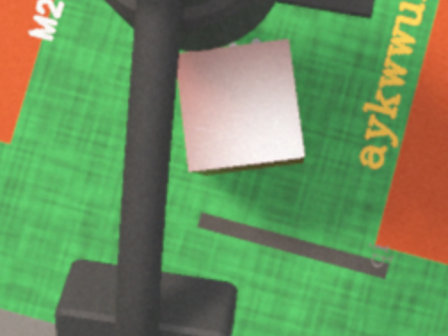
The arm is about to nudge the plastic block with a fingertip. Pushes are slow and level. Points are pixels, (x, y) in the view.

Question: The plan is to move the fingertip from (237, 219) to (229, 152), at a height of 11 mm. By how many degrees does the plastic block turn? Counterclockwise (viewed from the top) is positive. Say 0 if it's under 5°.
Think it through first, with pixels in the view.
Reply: In the view, it goes mostly up.
The center of mass is at (244, 112). Projected to the push's height, it's at (246, 116).
The push's line passes left of the center of mass.
Pushing up, left of the center of mass, turns it clockwise.
Answer: -19
